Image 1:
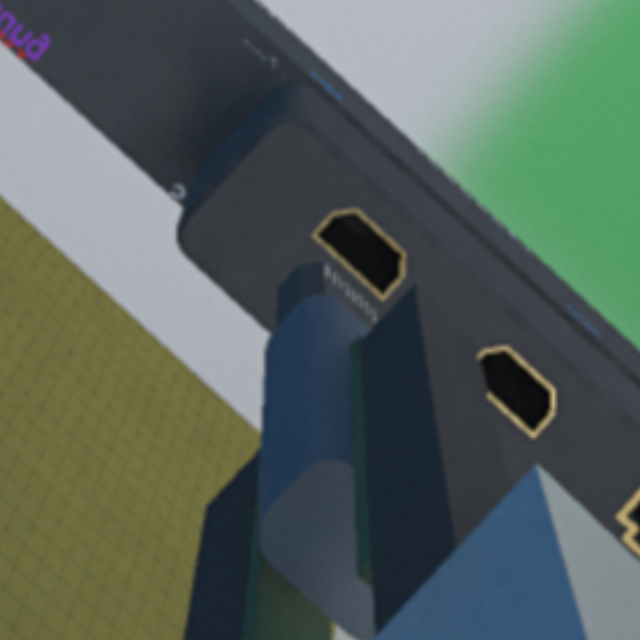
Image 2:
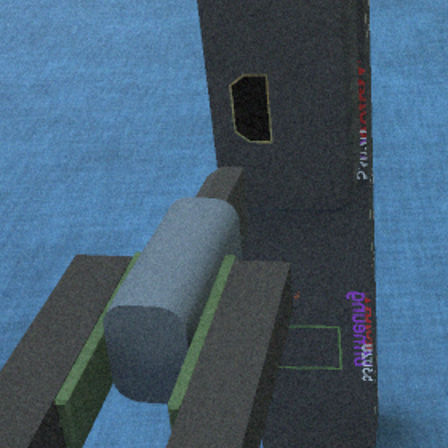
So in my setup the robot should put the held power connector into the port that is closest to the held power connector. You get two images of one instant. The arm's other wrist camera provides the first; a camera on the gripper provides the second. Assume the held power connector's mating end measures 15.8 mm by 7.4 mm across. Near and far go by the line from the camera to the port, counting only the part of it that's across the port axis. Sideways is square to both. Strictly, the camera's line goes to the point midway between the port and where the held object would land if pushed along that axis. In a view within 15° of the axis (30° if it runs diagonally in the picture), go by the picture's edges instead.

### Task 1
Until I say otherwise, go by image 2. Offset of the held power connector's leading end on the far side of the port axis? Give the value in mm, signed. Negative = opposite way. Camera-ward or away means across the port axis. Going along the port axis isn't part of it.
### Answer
7

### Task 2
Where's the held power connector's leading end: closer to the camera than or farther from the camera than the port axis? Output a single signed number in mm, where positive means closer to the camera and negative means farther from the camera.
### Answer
-7

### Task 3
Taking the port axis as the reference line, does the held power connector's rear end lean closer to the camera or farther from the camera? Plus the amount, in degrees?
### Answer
Closer, 1°

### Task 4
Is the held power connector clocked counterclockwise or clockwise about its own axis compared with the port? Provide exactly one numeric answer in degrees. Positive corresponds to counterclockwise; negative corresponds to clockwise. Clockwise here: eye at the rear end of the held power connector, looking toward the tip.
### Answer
-1

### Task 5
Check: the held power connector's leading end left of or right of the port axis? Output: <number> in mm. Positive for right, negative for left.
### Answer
3

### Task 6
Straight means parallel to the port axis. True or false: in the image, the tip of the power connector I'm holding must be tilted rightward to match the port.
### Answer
False
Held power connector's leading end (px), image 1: (332, 303)
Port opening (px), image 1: (364, 249)
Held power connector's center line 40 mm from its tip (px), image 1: (347, 491)
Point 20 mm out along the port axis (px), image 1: (368, 309)
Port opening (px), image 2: (250, 109)
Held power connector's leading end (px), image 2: (228, 200)
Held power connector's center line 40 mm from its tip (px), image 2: (166, 321)
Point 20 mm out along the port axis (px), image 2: (232, 149)
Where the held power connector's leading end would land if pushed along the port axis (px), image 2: (254, 138)
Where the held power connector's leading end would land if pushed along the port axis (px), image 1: (332, 220)
